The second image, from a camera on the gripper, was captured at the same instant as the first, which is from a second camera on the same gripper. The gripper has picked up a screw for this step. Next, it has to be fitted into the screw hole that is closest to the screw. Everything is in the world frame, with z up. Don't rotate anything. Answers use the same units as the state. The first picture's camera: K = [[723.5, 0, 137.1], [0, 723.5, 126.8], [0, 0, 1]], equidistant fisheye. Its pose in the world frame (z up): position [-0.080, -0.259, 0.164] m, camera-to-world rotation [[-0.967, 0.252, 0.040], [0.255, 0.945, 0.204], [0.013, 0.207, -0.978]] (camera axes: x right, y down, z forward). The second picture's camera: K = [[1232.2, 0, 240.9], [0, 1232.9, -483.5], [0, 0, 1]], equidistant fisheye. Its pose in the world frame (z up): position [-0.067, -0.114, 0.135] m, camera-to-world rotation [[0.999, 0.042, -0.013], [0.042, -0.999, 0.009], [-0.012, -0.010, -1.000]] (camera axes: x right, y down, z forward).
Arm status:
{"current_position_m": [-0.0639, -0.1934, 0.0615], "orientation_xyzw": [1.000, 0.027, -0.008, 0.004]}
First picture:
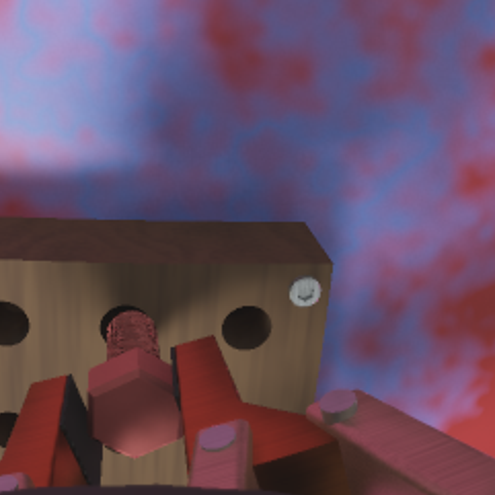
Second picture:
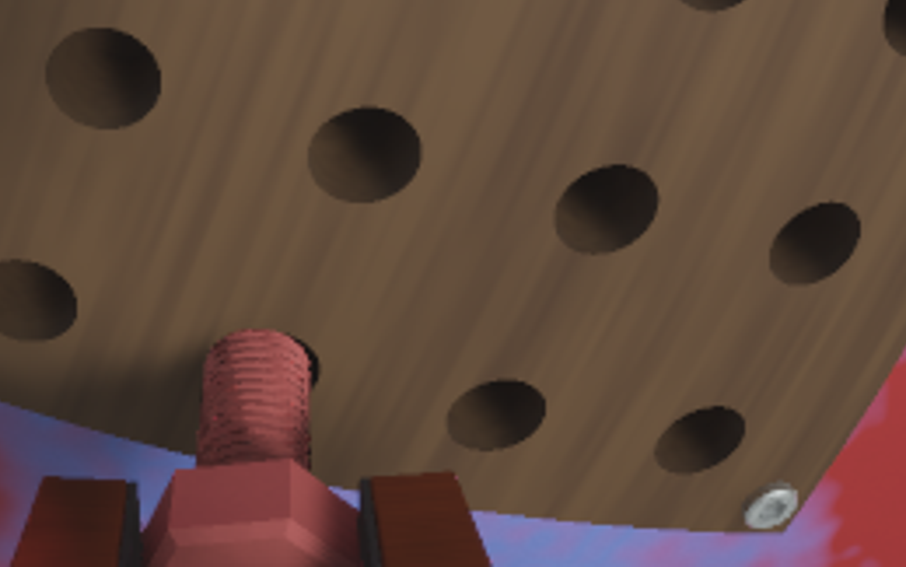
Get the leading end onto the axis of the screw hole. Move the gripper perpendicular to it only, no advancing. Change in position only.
[0.0010, -0.0011, 0.0000]
